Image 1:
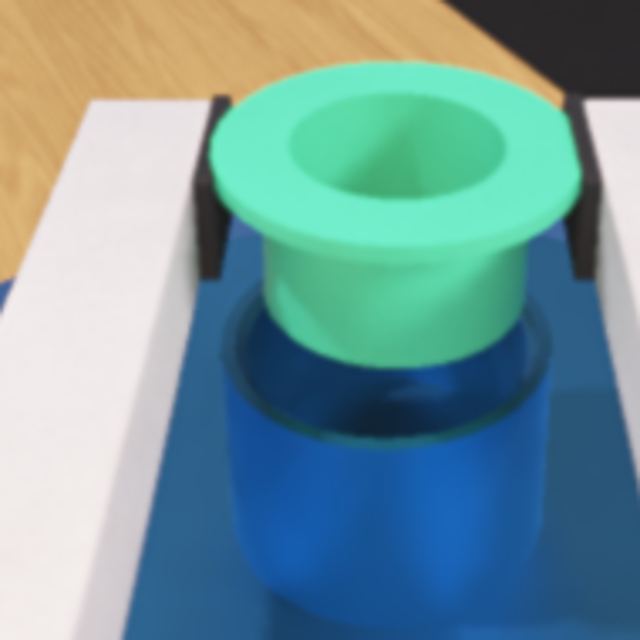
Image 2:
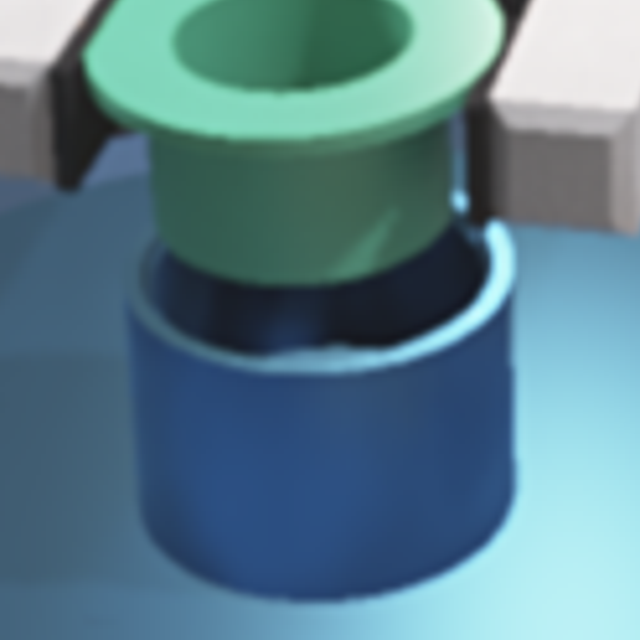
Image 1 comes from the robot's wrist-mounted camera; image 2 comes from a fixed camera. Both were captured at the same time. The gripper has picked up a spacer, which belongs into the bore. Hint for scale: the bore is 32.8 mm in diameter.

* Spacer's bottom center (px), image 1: (395,284)
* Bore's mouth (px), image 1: (386,334)
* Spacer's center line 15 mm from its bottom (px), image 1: (397,170)
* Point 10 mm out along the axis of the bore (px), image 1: (386,262)
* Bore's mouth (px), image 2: (317,265)
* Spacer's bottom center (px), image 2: (304,204)
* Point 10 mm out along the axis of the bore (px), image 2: (313,175)
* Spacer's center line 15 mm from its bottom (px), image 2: (295,67)
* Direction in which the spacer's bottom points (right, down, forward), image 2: [0.05, 0.94, 0.34]
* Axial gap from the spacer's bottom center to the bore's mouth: 6.9 mm
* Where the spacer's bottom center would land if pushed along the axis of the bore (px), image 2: (307,265)
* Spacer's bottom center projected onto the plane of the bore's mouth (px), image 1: (395,333)
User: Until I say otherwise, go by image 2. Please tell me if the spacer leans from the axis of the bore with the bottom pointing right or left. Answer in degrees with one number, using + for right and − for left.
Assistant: +1
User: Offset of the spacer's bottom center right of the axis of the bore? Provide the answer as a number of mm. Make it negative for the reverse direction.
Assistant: -1.0
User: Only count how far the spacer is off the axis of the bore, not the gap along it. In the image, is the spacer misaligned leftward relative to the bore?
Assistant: Yes
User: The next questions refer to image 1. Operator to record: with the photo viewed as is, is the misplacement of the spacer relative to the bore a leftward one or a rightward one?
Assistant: Rightward
